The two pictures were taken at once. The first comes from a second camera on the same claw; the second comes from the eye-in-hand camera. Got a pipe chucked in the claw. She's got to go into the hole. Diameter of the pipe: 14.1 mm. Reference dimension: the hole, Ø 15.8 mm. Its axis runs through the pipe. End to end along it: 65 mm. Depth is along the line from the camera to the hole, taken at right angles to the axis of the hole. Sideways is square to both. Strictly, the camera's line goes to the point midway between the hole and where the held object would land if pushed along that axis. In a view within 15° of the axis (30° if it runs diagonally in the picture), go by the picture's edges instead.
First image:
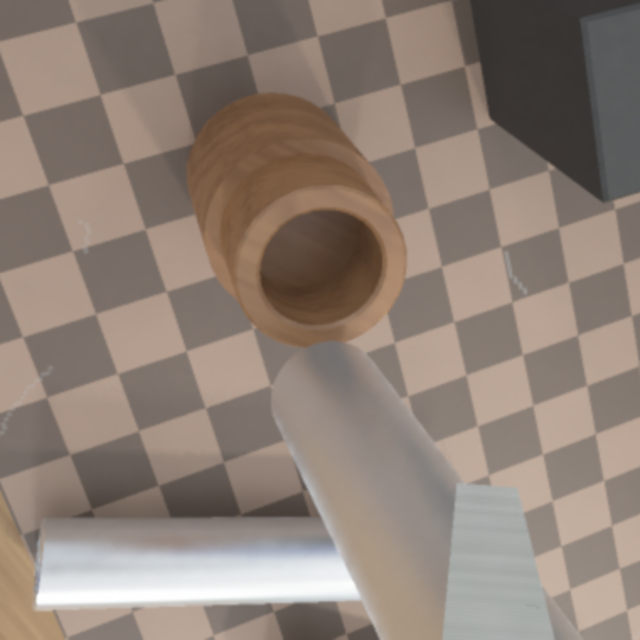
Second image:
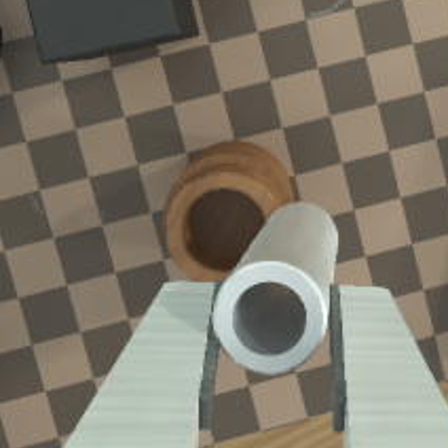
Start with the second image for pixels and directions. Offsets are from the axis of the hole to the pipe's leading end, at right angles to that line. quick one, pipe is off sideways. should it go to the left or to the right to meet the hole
to the left
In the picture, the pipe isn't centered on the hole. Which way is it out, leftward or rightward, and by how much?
Rightward, 14.3 mm
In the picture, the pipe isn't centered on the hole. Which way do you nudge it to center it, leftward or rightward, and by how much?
Leftward, 14.3 mm
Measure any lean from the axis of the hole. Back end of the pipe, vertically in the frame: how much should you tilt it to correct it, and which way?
3°, down
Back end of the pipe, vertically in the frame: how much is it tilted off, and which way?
3°, up
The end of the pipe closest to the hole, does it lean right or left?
It leans right.
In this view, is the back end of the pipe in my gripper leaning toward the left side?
Yes
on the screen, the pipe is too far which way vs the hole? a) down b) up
a
